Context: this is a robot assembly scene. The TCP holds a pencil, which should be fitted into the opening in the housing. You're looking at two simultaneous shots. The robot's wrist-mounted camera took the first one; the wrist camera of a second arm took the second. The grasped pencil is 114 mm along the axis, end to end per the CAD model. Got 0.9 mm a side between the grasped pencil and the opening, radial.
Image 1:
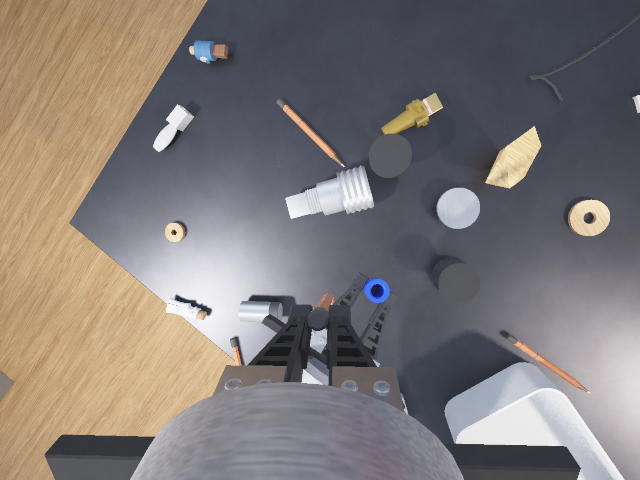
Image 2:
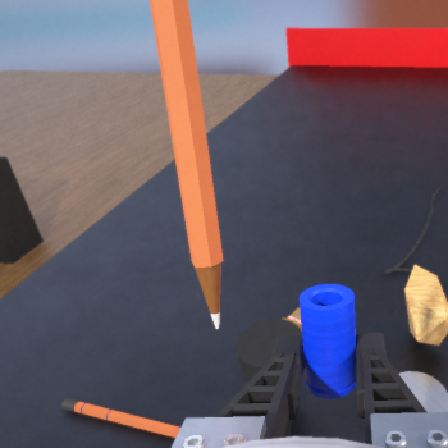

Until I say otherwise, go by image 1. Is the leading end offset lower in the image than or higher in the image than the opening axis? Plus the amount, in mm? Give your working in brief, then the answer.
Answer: Leading end at (329, 296), opening at (377, 290)
Gap along the axis ≈ 3.0 mm
Pushed straight in, it lands at (329, 295)
Its miss has a component of 5.3 px down in the image
Scale that way ≈ 1.44 px/mm
Offset = 5.3 / 1.44 = 3.7 mm
Final answer: Lower, 3.7 mm
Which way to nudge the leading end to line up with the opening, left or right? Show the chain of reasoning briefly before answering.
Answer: Leading end at (329, 296), opening at (377, 290)
Gap along the axis ≈ 3.0 mm
Pushed straight in, it lands at (329, 295)
Its miss has a component of 47.9 px left
Scale that way ≈ 1.43 px/mm
Offset = 47.9 / 1.43 = 33.5 mm
Final answer: Right
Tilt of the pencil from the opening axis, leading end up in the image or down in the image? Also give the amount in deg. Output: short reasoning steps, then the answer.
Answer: Leading end at (329, 296)
50 mm back along its center line: (326, 303)
If it were straight, that would be at (325, 303)
The difference has a component of 0.3 px up in the image
At about 1.84 px/mm, that's 0.3 / 1.84 = 0.2 mm
Its back end leans asin(0.2 / 50) = 0° that way
Final answer: 0°
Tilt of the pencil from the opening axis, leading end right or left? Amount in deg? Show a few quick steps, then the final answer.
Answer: Leading end at (329, 296)
50 mm back along its center line: (326, 303)
If it were straight, that would be at (325, 303)
The difference has a component of 0.9 px right
At about 1.81 px/mm, that's 0.9 / 1.81 = 0.5 mm
Its back end leans asin(0.5 / 50) = 1° that way, so its leading end points left
Final answer: Left, 1°
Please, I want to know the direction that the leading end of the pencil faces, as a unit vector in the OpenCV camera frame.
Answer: [0.05, 0.09, 0.99]
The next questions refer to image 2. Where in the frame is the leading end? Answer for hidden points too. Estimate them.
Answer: (217, 327)
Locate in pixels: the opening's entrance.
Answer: (326, 296)
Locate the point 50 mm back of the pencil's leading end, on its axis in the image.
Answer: (187, 127)
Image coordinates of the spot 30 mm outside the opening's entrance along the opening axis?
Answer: (320, 199)
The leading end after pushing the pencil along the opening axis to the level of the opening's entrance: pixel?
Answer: (219, 337)
